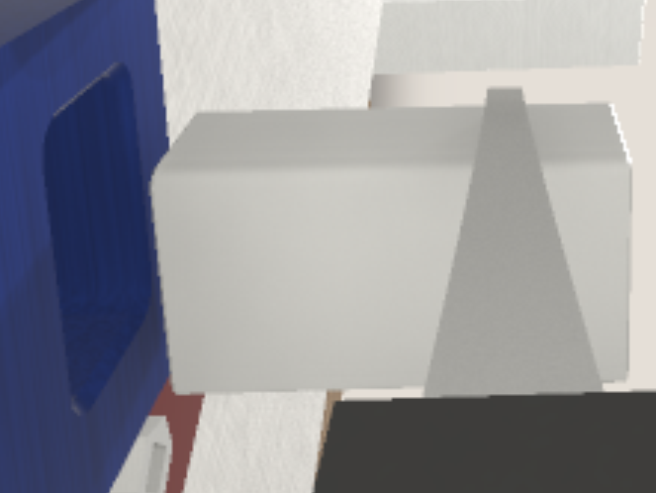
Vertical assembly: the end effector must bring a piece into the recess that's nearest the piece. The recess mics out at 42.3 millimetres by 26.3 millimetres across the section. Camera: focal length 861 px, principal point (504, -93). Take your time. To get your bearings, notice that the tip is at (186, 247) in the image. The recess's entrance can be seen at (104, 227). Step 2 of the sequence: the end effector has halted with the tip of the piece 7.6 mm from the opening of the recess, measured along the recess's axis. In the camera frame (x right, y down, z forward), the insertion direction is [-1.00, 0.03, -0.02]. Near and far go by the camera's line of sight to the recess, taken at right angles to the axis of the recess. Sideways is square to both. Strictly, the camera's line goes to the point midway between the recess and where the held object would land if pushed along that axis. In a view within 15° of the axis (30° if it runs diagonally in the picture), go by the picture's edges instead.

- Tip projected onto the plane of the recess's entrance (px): (141, 248)
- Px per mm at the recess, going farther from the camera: 2.7
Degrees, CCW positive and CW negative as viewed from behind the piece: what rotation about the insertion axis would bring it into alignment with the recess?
-2.6°
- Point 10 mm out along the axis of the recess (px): (169, 224)
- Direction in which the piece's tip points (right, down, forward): [-1.00, 0.02, -0.02]
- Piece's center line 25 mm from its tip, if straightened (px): (333, 241)
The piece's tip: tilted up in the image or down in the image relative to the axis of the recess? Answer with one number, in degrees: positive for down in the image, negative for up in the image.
-0.8
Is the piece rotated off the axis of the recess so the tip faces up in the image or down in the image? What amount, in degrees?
0.8 degrees up
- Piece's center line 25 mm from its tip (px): (333, 243)
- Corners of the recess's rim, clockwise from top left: (46, 134), (125, 67), (149, 299), (80, 411)
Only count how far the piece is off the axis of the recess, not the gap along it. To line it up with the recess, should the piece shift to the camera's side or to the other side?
the camera's side
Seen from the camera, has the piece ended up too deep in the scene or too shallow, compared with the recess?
Too deep
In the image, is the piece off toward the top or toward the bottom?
Bottom
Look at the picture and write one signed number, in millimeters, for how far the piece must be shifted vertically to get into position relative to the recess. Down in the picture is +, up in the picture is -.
-3.5 mm
